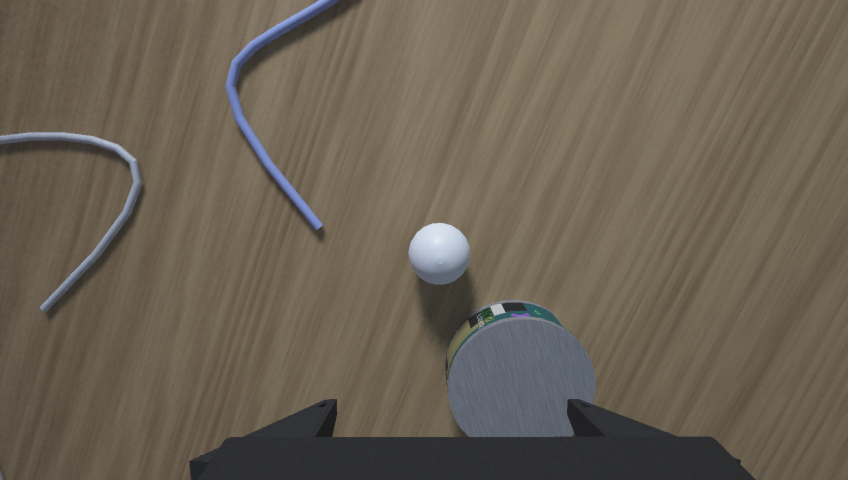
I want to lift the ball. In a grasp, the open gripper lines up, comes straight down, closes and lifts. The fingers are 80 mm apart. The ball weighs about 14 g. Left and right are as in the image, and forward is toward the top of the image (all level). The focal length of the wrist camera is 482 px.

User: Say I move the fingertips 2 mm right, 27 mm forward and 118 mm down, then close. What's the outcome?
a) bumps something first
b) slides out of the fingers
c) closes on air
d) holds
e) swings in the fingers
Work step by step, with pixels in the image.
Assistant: Open fingertips: [373, 255] and [512, 256]
Their height above the table: 19 mm
Way in: clear.
The fingers overlap it by 16 mm from their tips.
Width at the pads: 34 mm
Once gripped, the pads press on it about 10° from head-on.
Weight: about 14 g
Center of mass: [439, 253], 1 mm horizontally from the middle of where it's gripped
The pads can hold that.
Answer: d

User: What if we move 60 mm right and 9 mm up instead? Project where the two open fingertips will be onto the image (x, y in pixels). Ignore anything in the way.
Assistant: [515, 419] and [756, 419]

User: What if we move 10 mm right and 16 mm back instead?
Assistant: [367, 448] and [592, 448]

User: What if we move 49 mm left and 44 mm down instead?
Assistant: [240, 353] and [424, 353]

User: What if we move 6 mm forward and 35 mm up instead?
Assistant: [314, 456] and [606, 455]

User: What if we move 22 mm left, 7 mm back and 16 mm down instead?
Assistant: [286, 401] and [495, 401]

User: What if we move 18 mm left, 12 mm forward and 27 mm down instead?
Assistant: [301, 341] and [502, 341]

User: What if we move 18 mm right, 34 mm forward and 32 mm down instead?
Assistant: [392, 286] and [592, 286]
